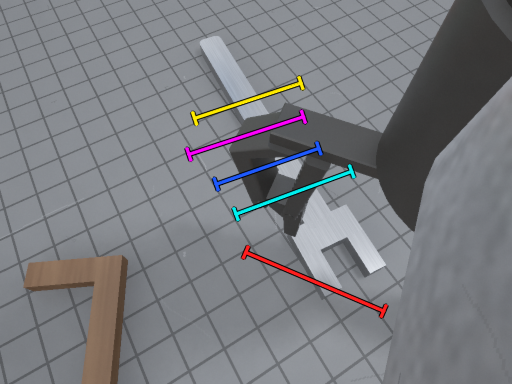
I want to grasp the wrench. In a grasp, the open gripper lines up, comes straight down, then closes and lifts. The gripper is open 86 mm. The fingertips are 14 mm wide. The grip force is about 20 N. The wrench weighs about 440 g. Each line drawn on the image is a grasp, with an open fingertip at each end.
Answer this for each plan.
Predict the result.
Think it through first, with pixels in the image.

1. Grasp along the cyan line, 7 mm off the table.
Open fingertips: [236, 214] and [351, 171]
Way in: clear.
The fingers overlap it by 4 mm from their tips.
Width at the pads: 19 mm
Once gripped, the pads press on it head-on.
Weight: about 440 g
Center of mass: [274, 151], 37 mm horizontally from the middle of where it's gripped
The pads can hold that.
Answer: It's held firmly, and lifts cleanly.
